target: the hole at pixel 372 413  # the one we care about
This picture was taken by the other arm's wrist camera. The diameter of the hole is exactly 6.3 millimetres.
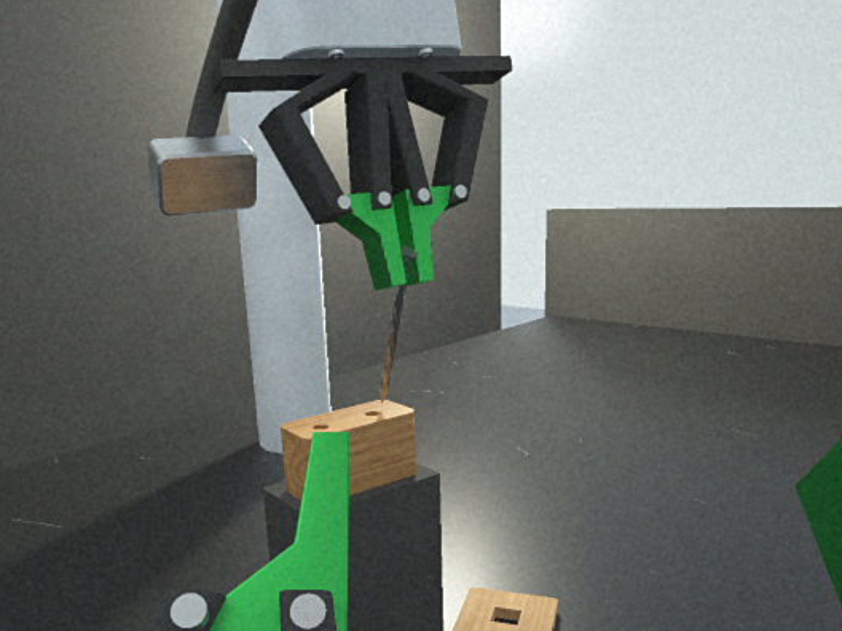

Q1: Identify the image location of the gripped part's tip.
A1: (382, 402)

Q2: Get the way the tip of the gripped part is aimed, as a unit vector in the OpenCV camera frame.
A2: [-0.12, 0.81, 0.57]

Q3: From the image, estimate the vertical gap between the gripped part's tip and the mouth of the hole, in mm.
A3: 2.0 mm

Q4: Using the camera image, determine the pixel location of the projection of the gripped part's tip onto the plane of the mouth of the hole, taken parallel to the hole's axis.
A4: (382, 407)

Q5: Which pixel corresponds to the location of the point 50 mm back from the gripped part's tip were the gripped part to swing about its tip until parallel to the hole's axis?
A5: (376, 278)

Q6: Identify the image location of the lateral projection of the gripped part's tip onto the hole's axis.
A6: (372, 408)

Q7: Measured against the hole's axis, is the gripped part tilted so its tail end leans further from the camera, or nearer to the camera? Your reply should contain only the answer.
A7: nearer

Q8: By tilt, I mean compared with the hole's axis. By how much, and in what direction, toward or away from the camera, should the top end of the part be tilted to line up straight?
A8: 19° away from the camera

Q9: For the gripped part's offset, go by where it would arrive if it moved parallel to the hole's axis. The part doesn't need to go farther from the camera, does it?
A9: No, it doesn't.

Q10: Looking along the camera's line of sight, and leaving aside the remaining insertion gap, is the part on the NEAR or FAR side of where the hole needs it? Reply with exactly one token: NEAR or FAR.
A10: FAR
